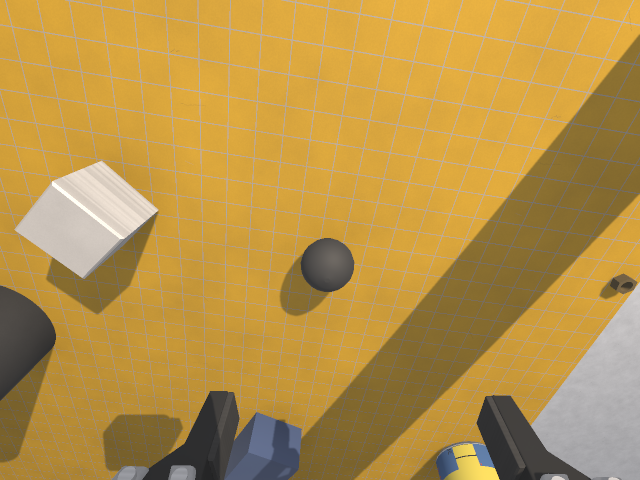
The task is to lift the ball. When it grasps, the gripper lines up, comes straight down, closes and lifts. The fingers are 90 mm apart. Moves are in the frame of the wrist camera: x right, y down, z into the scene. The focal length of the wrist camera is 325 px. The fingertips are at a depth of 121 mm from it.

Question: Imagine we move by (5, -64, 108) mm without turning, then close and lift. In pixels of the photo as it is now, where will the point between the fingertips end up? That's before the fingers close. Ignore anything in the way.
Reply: (347, 237)

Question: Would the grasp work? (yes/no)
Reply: no

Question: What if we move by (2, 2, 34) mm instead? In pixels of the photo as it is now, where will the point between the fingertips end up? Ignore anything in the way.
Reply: (352, 374)
